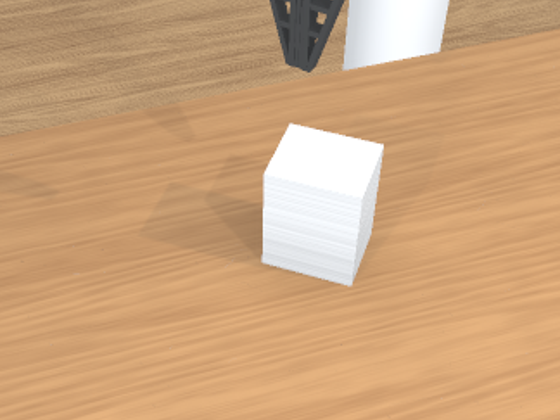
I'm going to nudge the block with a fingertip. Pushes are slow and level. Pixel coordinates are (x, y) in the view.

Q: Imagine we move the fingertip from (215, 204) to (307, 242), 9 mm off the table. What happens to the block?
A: It slides, and turns counterclockwise by about 15° (seen from above).
